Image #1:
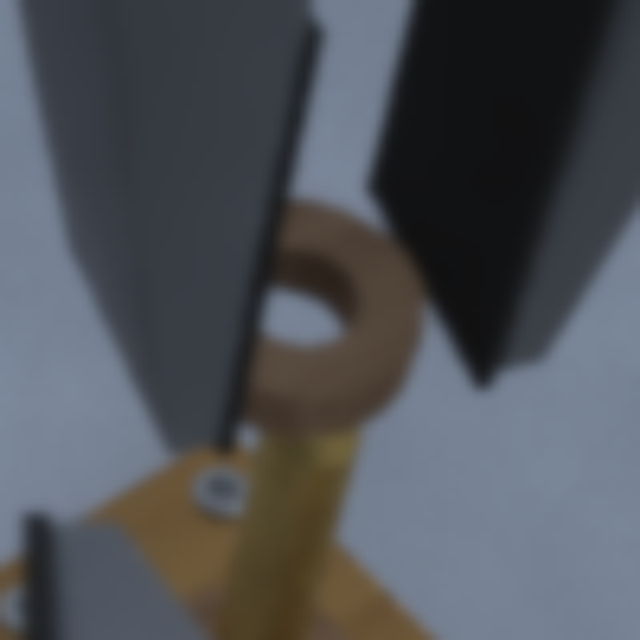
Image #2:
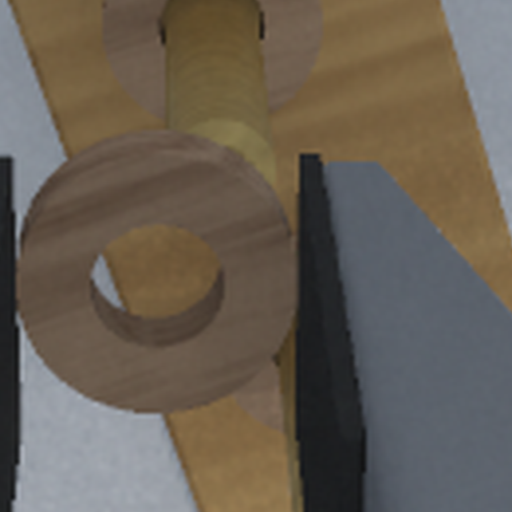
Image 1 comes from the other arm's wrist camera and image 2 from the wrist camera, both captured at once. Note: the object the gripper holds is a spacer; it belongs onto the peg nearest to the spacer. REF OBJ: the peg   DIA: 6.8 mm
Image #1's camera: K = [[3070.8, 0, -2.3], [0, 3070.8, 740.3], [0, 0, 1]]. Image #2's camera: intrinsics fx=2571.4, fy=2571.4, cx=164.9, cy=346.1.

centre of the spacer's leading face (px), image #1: (286, 339)
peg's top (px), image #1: (315, 415)
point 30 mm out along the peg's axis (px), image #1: (394, 93)
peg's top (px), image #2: (221, 178)
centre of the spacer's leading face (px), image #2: (155, 257)
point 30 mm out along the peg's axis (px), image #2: (234, 389)
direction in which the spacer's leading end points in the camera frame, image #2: [-0.04, -0.43, 0.90]
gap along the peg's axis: 10.4 mm
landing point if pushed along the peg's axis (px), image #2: (155, 192)
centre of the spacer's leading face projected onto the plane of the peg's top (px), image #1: (263, 440)
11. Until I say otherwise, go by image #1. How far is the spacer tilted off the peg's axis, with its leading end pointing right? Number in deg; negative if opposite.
-2.4
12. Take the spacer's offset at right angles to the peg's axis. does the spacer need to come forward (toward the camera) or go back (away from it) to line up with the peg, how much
back, 3.0 mm
